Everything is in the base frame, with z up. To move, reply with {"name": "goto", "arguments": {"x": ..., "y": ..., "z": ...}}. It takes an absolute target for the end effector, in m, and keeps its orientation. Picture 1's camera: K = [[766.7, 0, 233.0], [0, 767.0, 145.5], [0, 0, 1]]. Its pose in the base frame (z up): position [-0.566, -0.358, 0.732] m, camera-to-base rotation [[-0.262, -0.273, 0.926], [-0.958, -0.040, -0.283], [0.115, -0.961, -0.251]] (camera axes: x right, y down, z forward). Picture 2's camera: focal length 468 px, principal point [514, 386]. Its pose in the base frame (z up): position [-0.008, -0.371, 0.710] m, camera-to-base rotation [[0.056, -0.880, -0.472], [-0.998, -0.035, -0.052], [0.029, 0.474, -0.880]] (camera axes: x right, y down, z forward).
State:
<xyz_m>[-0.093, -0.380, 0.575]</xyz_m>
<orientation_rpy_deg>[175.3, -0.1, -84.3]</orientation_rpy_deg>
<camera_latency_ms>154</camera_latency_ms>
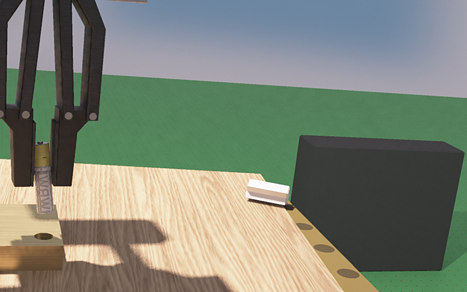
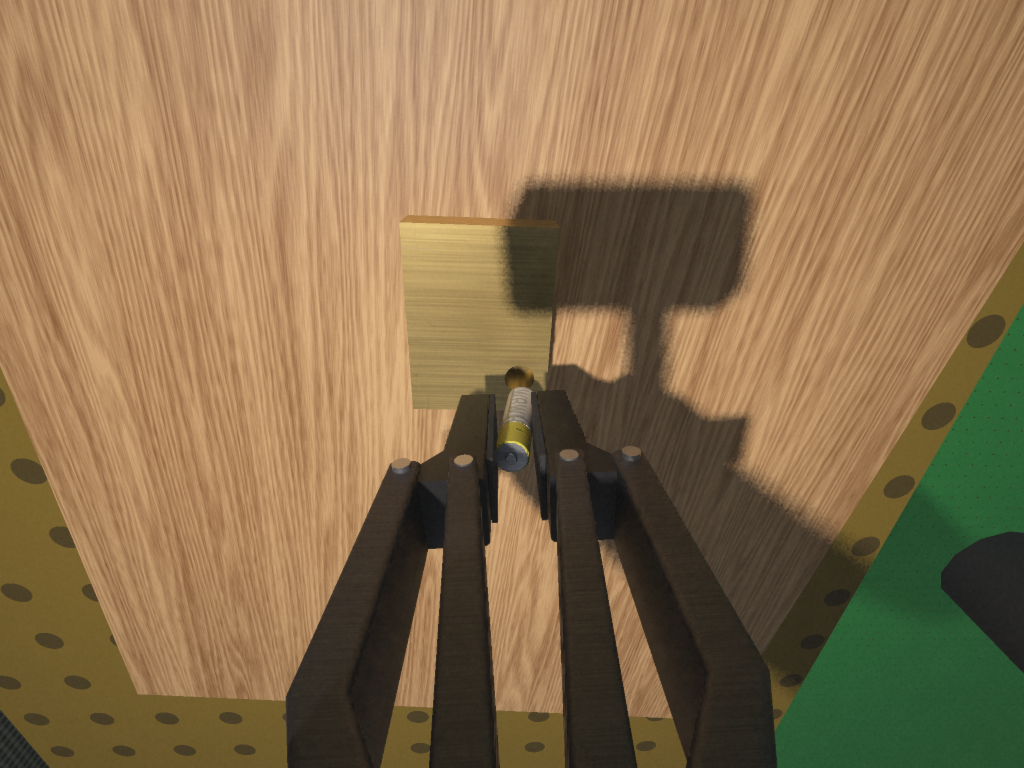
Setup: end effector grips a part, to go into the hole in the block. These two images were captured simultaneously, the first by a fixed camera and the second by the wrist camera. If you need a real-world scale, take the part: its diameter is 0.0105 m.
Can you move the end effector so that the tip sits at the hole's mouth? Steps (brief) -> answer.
Now at [-0.093, -0.380, 0.575]
Move by [0.000, 0.000, -0.017]
x: -0.093 + 0.000 = -0.093
y: -0.380 + 0.000 = -0.380
z: 0.575 - 0.017 = 0.558
=> {"name": "goto", "arguments": {"x": -0.093, "y": -0.380, "z": 0.558}}

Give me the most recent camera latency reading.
154 ms
